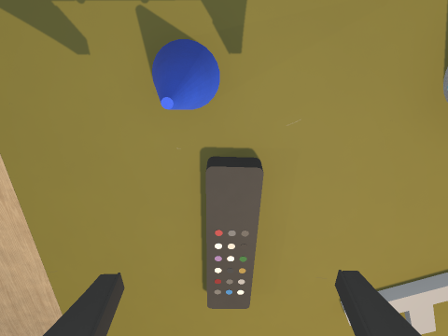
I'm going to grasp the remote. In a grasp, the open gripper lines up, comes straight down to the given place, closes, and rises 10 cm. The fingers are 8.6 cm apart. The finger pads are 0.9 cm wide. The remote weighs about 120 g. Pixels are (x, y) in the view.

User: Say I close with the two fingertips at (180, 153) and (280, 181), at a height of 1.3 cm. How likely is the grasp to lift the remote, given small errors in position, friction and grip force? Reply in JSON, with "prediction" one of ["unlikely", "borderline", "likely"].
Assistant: {"prediction": "borderline"}
